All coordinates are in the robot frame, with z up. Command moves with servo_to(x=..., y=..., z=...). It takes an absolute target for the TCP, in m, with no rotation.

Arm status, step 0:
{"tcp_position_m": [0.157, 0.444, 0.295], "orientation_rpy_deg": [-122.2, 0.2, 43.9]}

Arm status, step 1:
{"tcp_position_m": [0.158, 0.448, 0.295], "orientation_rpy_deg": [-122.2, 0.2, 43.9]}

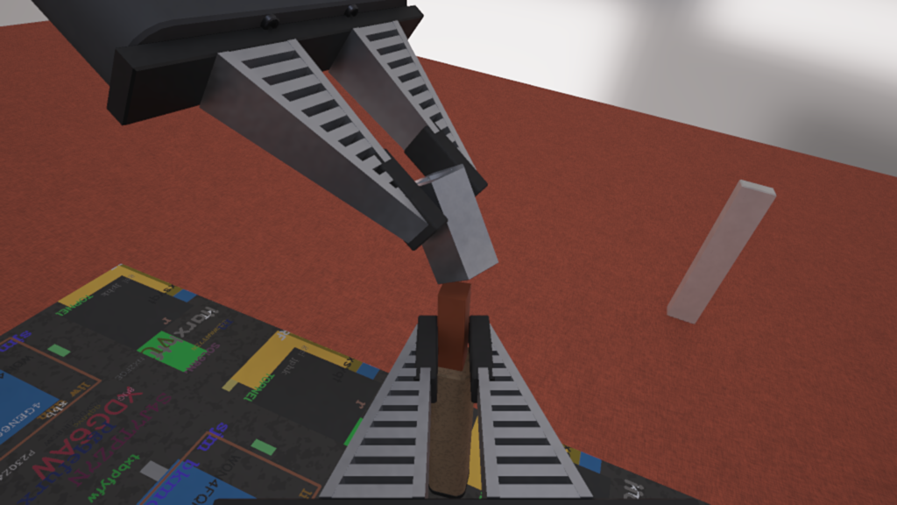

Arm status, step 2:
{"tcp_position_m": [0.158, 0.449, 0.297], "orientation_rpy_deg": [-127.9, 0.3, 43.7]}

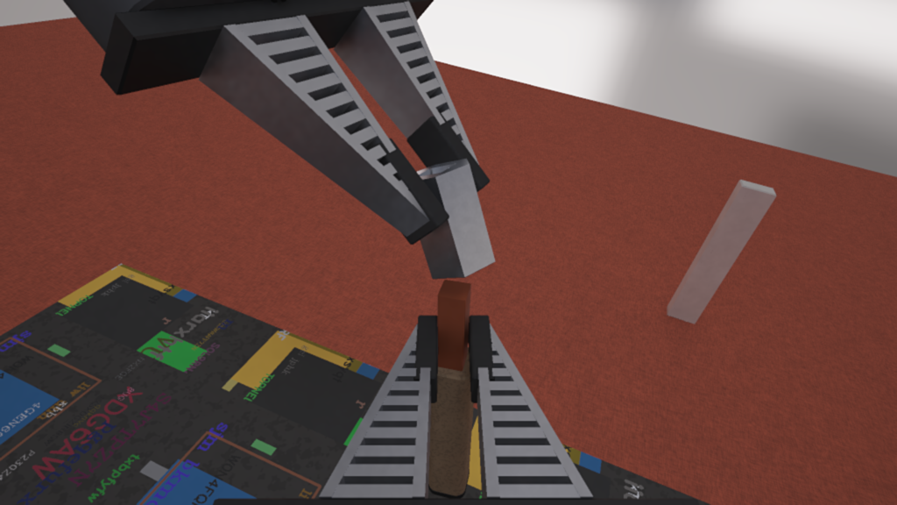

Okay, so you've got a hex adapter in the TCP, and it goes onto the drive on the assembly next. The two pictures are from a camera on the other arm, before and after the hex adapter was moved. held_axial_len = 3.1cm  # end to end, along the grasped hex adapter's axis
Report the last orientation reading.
[-127.9, 0.3, 43.7]
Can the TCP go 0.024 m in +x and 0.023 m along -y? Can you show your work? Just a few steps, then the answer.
Now at [0.158, 0.449, 0.297]
Move by [0.024, -0.023, 0.000]
x: 0.158 + 0.024 = 0.182
y: 0.449 - 0.023 = 0.426
z: 0.297 + 0.000 = 0.297
Answer: servo_to(x=0.182, y=0.426, z=0.297)
